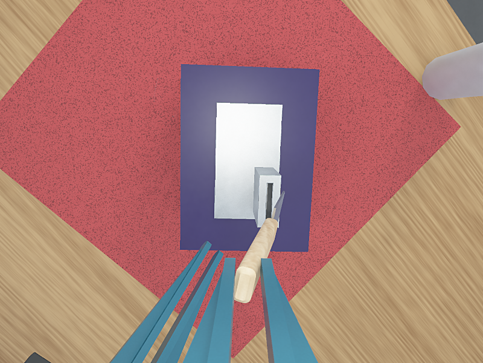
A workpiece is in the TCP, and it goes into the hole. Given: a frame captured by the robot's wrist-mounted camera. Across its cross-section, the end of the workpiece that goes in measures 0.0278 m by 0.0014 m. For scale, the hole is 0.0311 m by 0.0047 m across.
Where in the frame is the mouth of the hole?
(269, 201)

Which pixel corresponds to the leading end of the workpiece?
(281, 206)

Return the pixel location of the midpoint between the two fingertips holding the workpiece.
(247, 265)

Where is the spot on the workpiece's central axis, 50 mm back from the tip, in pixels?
(272, 223)

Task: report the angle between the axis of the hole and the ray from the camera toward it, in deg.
13.4°

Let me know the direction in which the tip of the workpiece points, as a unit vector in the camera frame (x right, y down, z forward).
[0.20, -0.17, 0.96]

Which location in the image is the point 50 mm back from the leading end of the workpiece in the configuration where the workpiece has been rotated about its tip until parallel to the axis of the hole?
(291, 223)

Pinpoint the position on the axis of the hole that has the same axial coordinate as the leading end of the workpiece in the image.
(272, 208)

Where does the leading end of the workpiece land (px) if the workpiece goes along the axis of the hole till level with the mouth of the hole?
(277, 200)

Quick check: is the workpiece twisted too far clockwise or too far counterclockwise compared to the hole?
clockwise

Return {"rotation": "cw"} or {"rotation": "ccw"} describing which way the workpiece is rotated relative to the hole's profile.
{"rotation": "cw"}

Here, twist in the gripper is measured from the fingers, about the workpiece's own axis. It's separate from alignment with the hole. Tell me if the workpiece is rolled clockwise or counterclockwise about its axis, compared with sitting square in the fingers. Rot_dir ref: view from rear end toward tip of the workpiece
clockwise

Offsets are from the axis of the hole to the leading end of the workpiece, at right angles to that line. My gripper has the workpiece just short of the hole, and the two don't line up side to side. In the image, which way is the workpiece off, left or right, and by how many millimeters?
Right, 7 mm

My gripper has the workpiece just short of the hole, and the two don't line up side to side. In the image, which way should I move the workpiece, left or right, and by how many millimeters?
Left, 7 mm

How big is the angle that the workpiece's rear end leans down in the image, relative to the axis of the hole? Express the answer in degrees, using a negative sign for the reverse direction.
0.4

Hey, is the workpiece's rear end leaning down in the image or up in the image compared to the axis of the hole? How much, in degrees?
down, 0.4°

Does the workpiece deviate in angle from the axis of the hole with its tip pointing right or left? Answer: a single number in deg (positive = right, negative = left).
13.9

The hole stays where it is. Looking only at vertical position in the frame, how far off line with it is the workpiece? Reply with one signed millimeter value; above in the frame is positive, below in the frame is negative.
+1 mm

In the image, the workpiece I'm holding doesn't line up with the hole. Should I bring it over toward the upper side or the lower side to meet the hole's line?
lower
